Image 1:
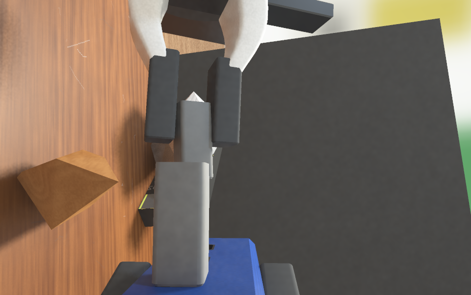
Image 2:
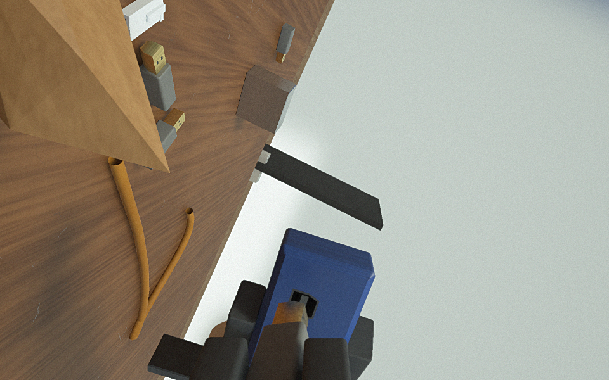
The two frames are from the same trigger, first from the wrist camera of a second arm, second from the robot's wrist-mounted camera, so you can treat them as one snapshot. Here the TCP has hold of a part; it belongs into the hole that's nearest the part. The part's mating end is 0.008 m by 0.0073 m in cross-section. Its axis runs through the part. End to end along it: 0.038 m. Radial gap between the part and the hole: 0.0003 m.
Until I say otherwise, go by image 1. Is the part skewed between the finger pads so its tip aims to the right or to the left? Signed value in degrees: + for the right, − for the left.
4
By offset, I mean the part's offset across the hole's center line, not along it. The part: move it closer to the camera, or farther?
Closer
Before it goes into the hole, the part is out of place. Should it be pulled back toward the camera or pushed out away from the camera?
Pulled back
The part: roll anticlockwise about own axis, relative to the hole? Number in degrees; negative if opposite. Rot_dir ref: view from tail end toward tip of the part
29
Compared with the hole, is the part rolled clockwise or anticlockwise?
Anticlockwise
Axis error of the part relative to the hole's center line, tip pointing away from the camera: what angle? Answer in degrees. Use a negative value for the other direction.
0
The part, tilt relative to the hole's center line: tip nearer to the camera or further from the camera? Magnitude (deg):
0 deg
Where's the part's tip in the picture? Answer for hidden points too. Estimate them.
(194, 214)
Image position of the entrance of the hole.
(200, 247)
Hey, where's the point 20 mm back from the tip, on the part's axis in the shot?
(192, 156)
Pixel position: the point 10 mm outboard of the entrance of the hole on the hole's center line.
(200, 216)
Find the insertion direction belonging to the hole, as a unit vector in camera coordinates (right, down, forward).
[0.00, 1.00, -0.09]
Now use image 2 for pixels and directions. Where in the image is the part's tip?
(294, 313)
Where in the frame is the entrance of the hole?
(302, 305)
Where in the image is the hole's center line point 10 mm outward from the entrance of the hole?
(299, 325)
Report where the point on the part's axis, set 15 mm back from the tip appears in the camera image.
(285, 346)
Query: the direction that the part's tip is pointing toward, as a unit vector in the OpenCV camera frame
[0.11, -0.27, 0.95]
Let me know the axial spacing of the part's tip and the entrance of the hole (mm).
10.0
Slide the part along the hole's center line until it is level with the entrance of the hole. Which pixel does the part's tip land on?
(297, 294)
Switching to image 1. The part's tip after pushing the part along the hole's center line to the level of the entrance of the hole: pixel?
(193, 244)
